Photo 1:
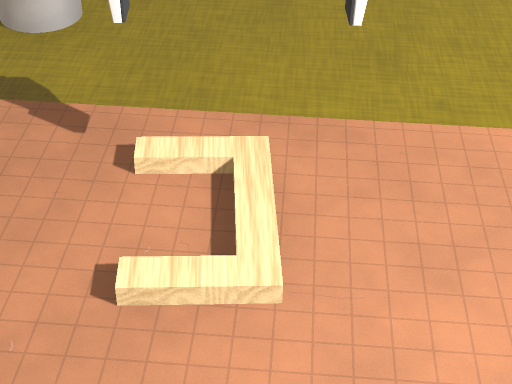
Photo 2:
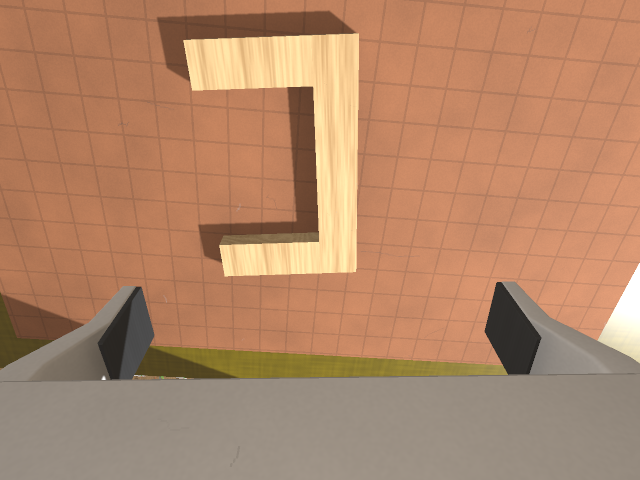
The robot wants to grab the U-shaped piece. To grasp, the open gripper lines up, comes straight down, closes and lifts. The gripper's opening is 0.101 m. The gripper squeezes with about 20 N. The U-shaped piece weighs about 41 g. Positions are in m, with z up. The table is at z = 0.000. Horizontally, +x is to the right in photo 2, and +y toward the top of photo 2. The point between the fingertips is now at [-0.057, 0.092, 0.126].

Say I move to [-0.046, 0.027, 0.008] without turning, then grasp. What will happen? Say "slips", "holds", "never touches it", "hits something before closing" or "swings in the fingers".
hits something before closing

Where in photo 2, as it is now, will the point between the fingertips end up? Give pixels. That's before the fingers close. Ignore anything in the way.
[335, 274]

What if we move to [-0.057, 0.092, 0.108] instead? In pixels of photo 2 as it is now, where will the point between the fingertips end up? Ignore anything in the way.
[319, 276]

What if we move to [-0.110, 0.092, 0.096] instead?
[171, 258]
